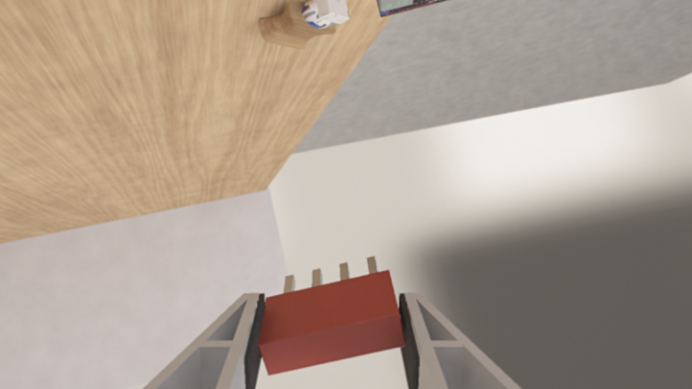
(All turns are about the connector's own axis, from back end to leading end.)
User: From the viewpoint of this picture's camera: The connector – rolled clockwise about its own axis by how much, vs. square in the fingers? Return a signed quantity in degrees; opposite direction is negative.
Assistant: -14
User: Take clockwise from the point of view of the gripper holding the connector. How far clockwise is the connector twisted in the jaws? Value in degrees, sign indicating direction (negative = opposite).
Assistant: -14
